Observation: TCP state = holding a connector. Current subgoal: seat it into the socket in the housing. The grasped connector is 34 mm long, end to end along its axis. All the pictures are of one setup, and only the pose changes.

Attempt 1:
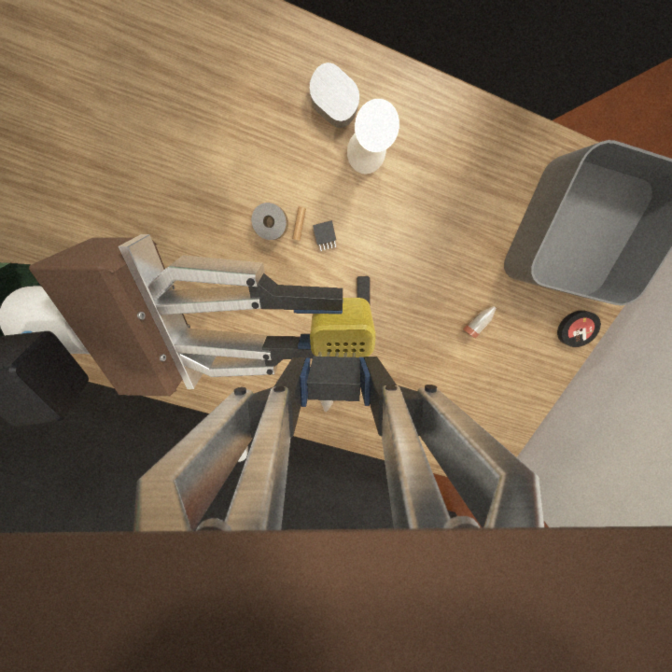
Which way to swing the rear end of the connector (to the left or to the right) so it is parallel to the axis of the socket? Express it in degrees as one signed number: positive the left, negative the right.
-3
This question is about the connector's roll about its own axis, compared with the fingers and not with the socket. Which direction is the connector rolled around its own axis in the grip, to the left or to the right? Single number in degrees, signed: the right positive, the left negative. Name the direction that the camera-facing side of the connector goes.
0
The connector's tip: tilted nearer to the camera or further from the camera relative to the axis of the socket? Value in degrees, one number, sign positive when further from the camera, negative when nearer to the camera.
10

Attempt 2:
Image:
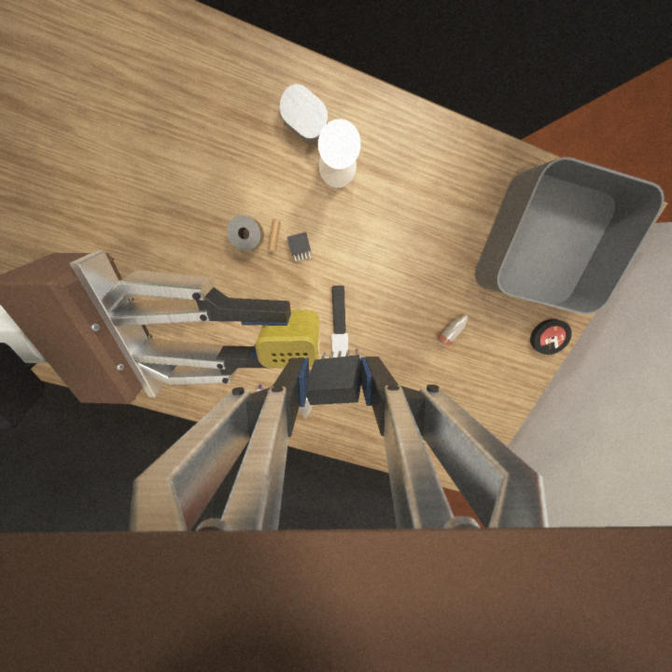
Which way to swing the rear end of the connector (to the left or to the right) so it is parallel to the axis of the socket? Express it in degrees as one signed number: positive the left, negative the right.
-11
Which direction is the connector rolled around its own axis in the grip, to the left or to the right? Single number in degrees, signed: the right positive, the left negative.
-16

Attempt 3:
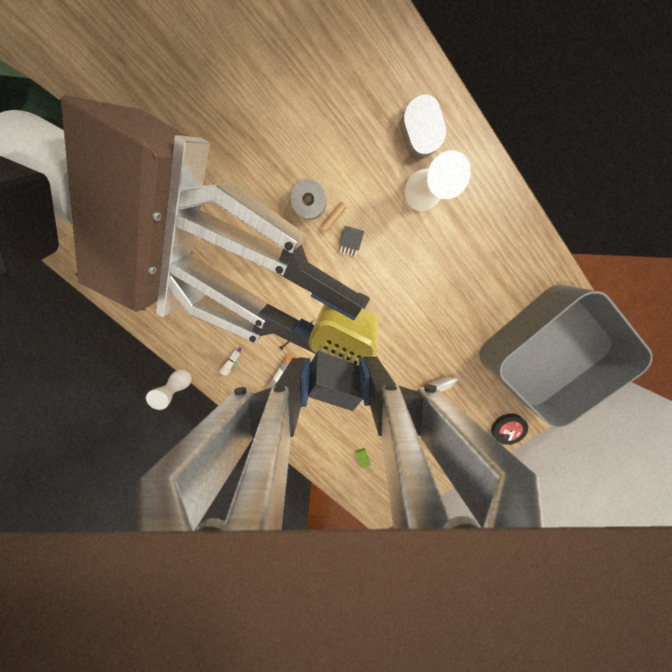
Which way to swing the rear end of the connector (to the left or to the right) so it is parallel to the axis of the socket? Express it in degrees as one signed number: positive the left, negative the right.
9
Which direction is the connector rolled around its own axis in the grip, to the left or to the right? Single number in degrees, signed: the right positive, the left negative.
27
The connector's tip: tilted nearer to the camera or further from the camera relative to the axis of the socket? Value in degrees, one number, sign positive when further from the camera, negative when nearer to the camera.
-2
